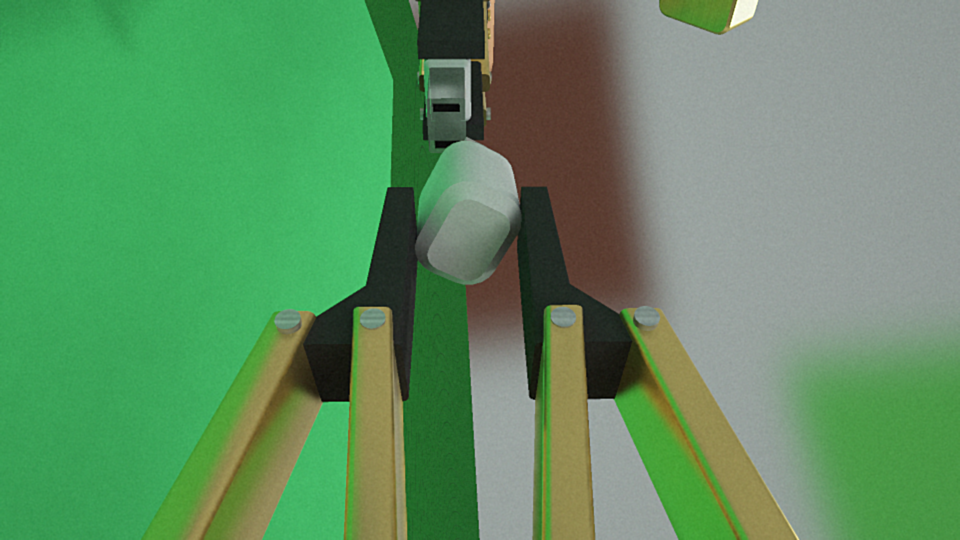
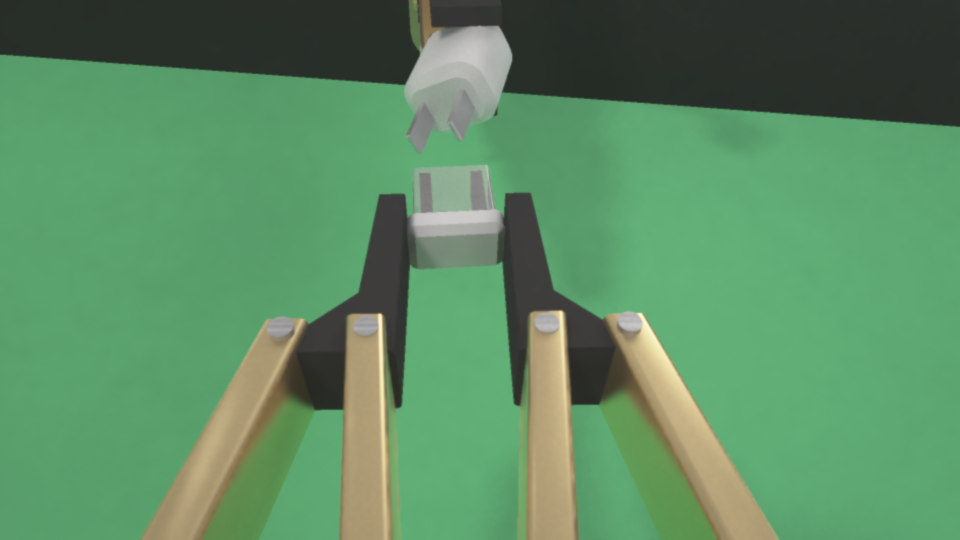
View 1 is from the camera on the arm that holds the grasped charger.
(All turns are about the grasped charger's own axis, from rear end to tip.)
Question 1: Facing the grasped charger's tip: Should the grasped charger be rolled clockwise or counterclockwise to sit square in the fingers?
Clockwise
